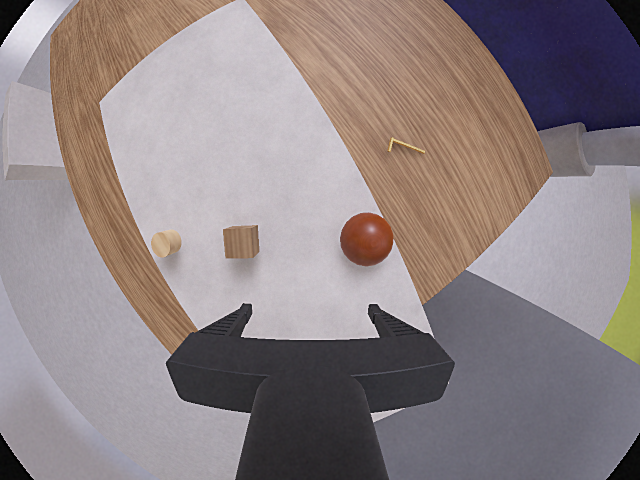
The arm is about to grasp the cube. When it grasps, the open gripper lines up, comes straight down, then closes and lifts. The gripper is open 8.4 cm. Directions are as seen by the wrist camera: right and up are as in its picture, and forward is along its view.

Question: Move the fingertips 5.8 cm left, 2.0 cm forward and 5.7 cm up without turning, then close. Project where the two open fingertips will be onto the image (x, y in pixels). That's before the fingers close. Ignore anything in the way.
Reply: (194, 232) and (290, 232)

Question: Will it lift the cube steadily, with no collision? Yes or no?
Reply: Yes

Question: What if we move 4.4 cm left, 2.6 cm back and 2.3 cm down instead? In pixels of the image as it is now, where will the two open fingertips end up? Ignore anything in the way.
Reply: (186, 344) and (306, 354)

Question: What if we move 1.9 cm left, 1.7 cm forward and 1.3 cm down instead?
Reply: (236, 316) and (339, 319)

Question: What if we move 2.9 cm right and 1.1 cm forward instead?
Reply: (292, 306) and (399, 303)

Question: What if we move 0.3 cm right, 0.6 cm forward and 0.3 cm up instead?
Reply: (257, 303) and (370, 303)

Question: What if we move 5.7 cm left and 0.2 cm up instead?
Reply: (185, 300) and (289, 307)

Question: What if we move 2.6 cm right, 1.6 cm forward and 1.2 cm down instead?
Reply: (290, 319) and (393, 316)
